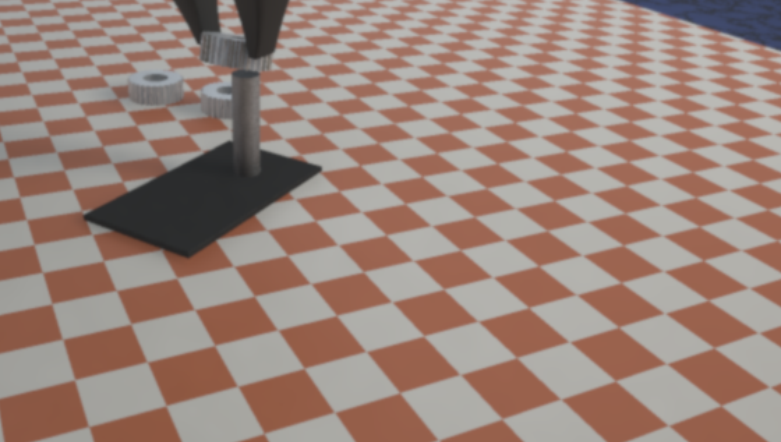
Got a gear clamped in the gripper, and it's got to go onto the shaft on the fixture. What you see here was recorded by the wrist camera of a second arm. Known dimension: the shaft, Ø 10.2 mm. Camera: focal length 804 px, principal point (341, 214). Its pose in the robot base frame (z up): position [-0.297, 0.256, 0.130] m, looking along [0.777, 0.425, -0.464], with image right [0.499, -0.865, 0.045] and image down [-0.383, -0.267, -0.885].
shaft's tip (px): (245, 73)
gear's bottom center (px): (235, 64)
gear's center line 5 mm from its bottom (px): (237, 50)
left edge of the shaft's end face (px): (231, 73)
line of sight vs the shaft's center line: 72.1°
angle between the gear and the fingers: 20.3°
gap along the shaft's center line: 3.7 mm
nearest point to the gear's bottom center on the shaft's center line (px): (245, 63)
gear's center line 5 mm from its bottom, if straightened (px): (235, 50)
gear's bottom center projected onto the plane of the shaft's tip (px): (235, 74)
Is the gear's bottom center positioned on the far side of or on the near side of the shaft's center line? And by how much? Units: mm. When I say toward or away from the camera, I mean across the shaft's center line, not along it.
1.4 mm to the near side
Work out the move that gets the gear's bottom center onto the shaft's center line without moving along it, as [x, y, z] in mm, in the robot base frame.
[3.2, -2.1, 0.0]
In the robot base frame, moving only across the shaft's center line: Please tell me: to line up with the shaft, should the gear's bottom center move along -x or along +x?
+x
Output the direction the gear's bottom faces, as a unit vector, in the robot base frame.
[-0.23, 0.00, -0.97]
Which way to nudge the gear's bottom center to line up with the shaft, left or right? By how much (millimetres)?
3.6 mm right
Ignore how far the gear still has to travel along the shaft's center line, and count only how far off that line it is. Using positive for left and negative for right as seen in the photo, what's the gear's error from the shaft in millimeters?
+3.6 mm
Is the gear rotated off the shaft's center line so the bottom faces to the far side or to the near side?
near side
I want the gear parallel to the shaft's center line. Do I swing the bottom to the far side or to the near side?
far side
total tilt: 13.3°
